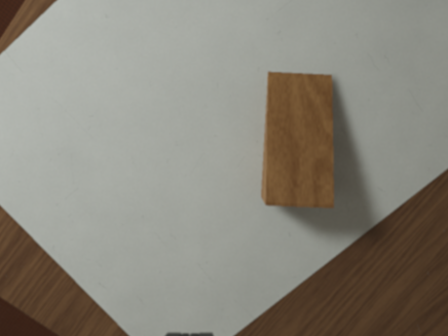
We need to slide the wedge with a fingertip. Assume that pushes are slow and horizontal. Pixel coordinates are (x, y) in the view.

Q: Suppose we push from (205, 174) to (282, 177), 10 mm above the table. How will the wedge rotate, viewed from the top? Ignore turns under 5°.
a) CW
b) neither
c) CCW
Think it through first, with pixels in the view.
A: In the view, it goes mostly right.
The center of mass is at (296, 155).
The push's line passes below the center of mass.
Pushing right, below the center of mass, turns it counterclockwise.
Answer: c
